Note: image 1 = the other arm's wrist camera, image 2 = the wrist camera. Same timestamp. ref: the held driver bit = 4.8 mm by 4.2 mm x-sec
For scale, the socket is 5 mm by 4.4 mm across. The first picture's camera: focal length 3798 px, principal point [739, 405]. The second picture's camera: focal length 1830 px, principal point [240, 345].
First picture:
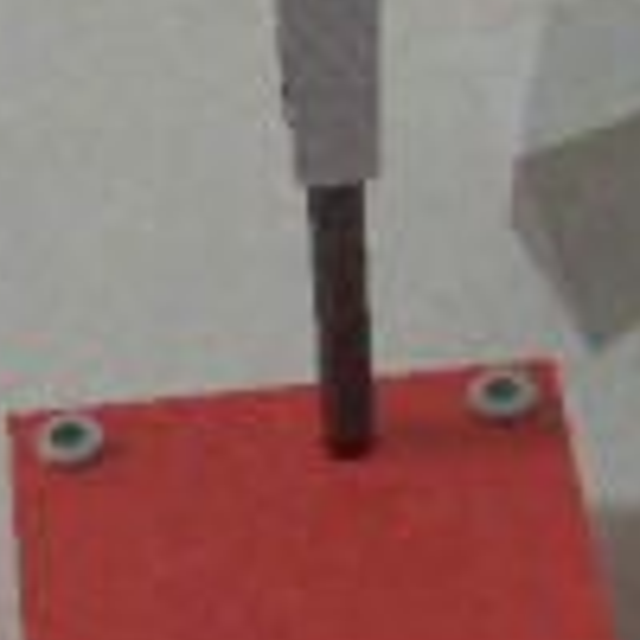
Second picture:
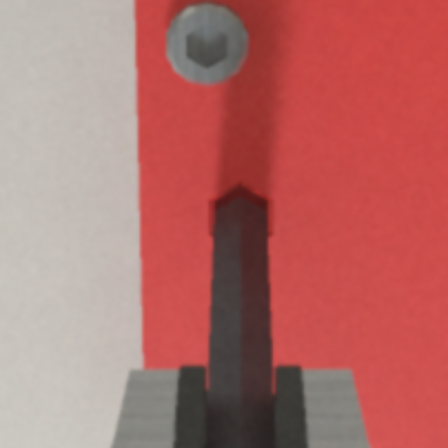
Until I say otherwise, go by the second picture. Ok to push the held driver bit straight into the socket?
Yes. It's lined up and straight, so slide it straight in.
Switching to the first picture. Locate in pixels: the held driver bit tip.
[348, 428]
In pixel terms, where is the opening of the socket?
[350, 440]
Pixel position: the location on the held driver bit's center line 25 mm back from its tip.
[337, 221]
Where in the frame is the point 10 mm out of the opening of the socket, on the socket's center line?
[345, 360]
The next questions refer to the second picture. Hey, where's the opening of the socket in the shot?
[241, 217]
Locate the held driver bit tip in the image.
[240, 224]
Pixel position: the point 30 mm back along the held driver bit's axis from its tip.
[240, 383]
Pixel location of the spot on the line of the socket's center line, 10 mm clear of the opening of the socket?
[240, 262]
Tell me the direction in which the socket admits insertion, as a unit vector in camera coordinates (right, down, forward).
[0.00, -0.40, 0.92]
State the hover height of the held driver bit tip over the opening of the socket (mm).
1.5 mm
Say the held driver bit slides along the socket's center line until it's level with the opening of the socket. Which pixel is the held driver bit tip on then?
[240, 218]
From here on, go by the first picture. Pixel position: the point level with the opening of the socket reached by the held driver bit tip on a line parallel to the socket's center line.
[349, 440]
